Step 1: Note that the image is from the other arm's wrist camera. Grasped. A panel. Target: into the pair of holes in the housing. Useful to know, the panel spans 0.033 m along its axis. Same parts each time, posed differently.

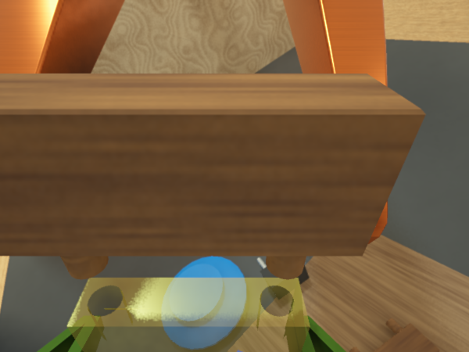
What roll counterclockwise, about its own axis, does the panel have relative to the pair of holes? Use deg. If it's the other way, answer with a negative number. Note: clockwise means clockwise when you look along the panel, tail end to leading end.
0

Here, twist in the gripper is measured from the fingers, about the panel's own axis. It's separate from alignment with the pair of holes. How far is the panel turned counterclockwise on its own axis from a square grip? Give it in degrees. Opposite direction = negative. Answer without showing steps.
0

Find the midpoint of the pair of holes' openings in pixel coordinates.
[191, 300]

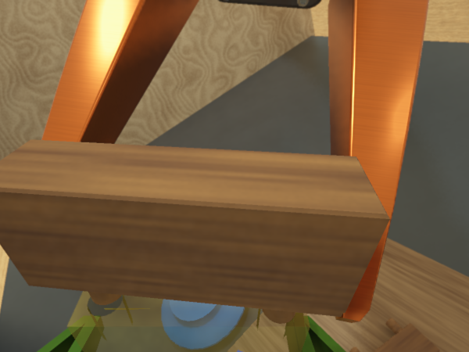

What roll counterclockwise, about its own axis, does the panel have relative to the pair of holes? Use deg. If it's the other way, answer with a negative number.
-6

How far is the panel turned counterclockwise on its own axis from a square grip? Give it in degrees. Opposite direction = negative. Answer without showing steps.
5

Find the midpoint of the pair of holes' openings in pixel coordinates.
[191, 300]

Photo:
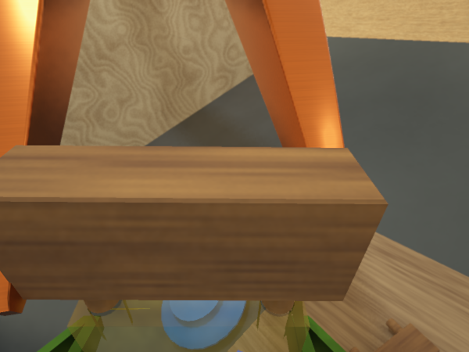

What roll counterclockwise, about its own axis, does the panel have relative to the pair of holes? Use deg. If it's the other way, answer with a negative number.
0

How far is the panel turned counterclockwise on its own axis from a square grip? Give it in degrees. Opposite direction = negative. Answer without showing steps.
-11

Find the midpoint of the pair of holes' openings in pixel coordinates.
[191, 300]

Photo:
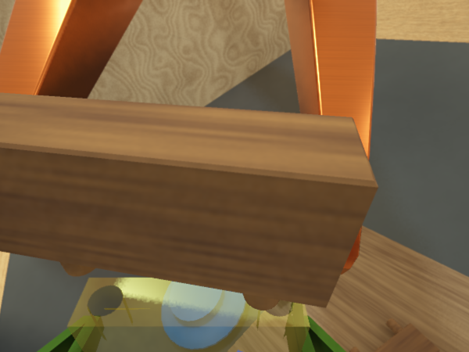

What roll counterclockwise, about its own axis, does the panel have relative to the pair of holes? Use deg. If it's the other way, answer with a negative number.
-11

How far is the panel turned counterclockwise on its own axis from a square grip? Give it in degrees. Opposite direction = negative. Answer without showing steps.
-7

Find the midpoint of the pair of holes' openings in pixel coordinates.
[191, 300]

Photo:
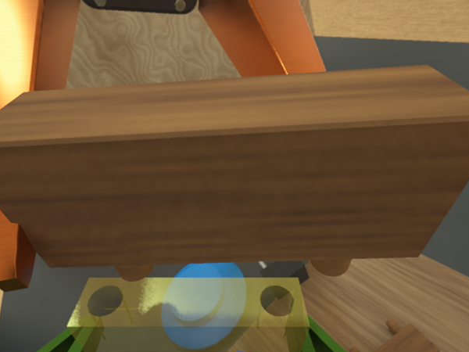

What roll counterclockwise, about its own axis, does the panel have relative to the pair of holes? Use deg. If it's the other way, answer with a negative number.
-1

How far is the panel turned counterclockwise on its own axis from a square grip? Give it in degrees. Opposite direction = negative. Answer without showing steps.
-18

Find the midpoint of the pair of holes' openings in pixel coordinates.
[191, 300]

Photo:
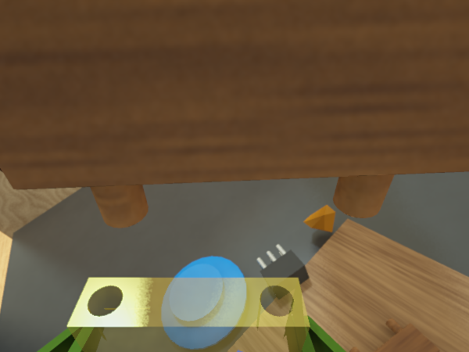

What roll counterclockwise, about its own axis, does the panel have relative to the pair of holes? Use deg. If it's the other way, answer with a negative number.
1

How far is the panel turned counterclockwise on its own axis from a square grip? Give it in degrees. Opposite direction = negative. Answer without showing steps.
0

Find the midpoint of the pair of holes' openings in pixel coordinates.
[191, 300]

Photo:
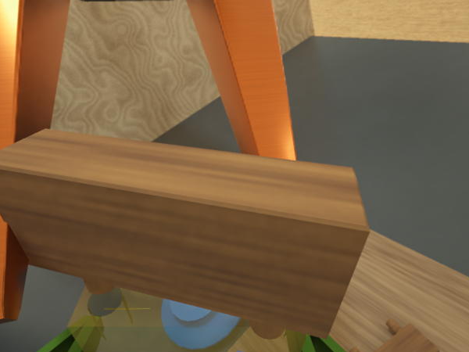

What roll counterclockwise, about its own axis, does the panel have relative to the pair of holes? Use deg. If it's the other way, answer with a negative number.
-15

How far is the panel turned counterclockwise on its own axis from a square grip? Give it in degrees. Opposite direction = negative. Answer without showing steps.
-29

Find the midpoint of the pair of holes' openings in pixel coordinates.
[191, 300]

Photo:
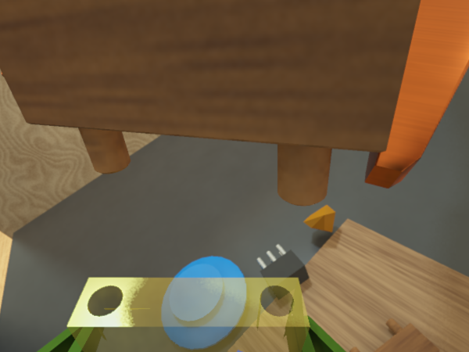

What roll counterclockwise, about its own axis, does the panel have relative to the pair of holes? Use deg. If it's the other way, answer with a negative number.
-24

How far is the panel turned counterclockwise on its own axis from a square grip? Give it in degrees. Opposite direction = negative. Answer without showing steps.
0

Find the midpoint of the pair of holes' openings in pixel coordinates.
[191, 300]
